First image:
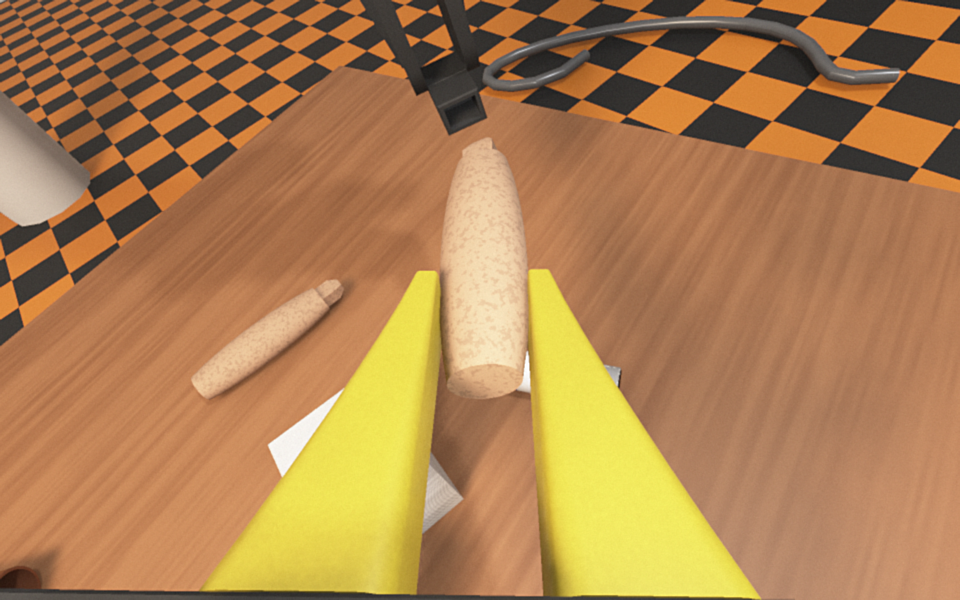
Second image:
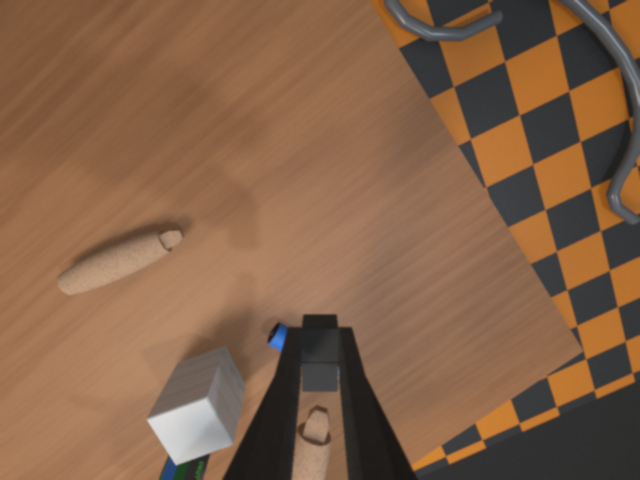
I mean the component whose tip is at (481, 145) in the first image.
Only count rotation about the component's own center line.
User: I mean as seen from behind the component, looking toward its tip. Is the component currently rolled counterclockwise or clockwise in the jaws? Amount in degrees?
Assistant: 22.6 degrees counterclockwise
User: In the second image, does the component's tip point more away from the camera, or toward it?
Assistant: Toward
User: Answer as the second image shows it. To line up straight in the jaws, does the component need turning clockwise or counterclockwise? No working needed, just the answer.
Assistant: Counterclockwise
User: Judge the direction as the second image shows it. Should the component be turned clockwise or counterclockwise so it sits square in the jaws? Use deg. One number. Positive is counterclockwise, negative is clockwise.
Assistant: +22.6
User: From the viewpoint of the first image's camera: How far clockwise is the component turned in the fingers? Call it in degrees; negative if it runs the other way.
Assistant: -22.6
